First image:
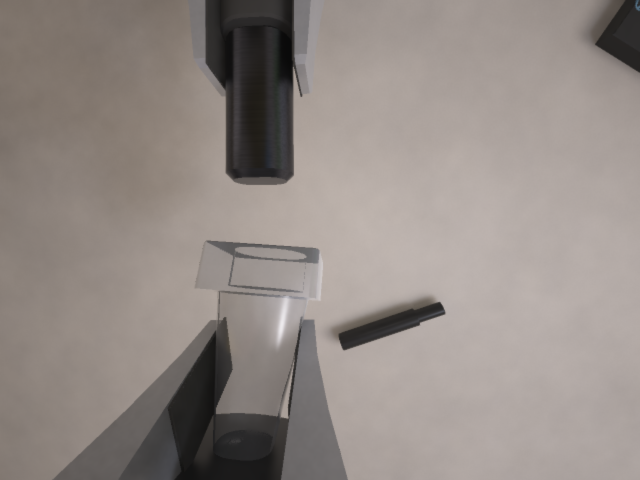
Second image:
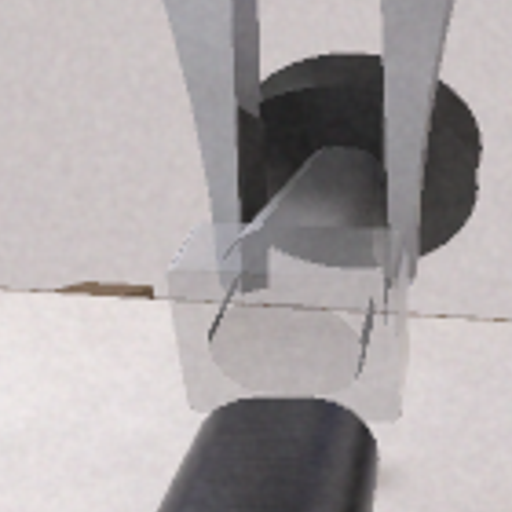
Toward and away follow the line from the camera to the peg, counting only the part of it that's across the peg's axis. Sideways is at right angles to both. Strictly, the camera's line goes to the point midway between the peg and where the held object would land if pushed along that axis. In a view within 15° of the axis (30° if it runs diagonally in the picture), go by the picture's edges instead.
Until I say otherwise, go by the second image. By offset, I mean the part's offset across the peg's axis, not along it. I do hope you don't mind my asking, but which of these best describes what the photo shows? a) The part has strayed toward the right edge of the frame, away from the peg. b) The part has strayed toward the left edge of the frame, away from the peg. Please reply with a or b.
b

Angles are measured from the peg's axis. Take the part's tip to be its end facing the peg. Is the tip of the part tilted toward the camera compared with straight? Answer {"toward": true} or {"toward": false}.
{"toward": false}

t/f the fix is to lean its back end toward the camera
false

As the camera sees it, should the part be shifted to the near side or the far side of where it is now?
the far side

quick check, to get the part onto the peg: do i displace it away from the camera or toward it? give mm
away from the camera, 1 mm

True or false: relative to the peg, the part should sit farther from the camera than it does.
True
